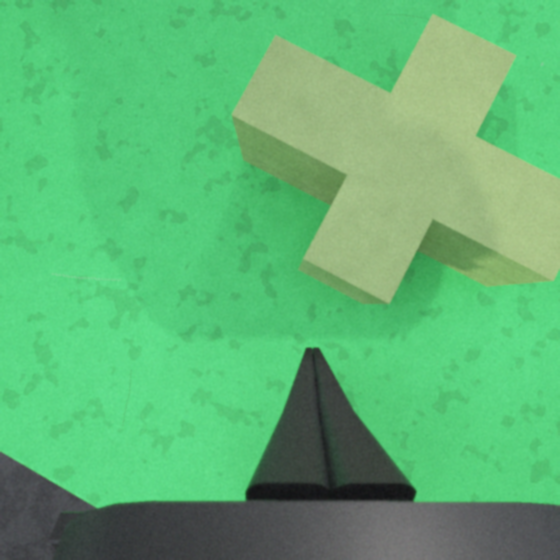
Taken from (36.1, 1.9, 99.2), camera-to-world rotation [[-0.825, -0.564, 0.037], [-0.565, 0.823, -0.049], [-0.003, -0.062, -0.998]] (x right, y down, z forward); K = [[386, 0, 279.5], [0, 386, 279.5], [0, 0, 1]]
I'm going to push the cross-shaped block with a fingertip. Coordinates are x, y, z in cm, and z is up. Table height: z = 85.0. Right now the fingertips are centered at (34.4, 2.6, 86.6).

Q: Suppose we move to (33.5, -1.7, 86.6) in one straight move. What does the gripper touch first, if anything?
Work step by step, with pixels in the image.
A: Path of the gripper's tip: (311, 353) to (409, 258)
Height above the table: 1.6 cm to 1.6 cm
After 2.2 cm, a finger hits the cross-shaped block at (368, 299).
Answer: The cross-shaped block

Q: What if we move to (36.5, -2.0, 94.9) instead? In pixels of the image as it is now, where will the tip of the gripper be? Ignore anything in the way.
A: (439, 3)

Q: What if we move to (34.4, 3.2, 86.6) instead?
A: (301, 368)
